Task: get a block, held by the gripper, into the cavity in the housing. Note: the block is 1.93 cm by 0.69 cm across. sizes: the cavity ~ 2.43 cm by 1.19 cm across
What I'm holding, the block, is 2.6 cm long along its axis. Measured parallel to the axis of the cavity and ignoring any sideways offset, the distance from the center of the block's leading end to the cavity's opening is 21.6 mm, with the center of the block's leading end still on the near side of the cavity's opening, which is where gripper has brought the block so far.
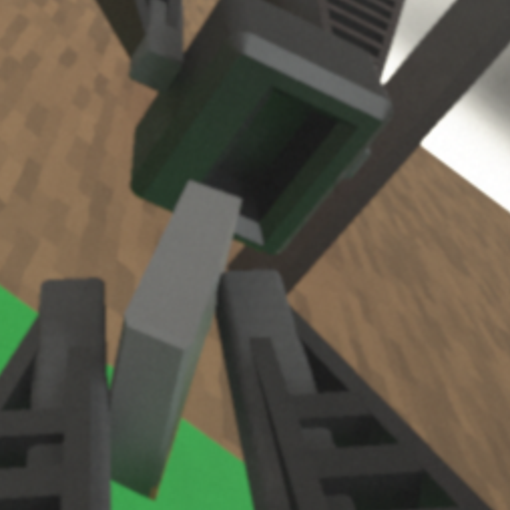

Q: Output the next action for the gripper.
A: Swing the block's rear end 14 degrees right and 14 degrees farther from the camera, pivoting on its leading end. Roll it 19 degrees clockwise, as seen from its rear end. Shift the block 10.6 mm right and 6.7 mm farther from the camera. Then slide it straight in.
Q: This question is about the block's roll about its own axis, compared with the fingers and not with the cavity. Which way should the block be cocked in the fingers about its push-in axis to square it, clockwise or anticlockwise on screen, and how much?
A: anticlockwise, 10°
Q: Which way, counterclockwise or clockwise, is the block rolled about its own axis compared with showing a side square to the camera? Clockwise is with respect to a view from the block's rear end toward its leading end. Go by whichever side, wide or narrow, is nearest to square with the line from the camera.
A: counterclockwise
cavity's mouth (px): (267, 169)
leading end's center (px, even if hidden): (201, 251)
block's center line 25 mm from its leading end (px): (141, 406)
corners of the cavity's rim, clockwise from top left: (275, 99), (341, 130), (259, 233), (197, 205)
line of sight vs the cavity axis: 42 degrees
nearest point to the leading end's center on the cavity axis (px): (285, 284)
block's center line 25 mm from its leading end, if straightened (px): (209, 457)
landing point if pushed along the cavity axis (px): (197, 140)
